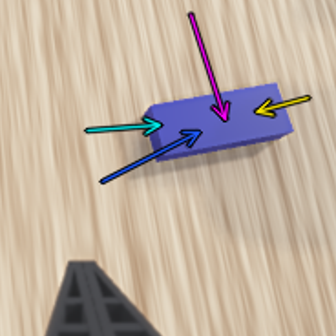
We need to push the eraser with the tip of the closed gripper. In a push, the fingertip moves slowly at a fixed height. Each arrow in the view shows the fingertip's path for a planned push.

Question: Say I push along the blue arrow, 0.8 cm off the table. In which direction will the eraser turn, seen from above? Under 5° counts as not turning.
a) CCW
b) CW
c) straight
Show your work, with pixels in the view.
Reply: The push goes from (102, 181) to (198, 132).
In the view, it goes mostly right.
The center of mass is at (216, 122).
The push's line passes through the center of mass.
Pushing right, through the center of mass, slides it with almost no turn.
Answer: c
